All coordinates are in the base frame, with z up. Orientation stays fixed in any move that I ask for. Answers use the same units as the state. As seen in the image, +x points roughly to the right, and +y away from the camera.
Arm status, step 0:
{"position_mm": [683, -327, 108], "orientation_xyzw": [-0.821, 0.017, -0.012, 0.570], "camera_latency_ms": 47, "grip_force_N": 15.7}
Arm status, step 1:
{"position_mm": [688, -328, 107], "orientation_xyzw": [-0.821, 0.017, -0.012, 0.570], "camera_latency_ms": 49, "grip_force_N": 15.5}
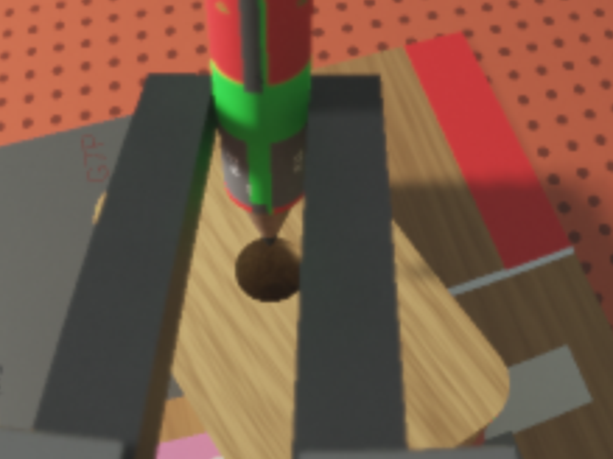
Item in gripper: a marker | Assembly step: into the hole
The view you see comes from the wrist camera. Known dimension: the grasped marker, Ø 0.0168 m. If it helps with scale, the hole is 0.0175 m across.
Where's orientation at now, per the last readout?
[-0.821, 0.017, -0.012, 0.570]
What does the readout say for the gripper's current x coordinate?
688 mm
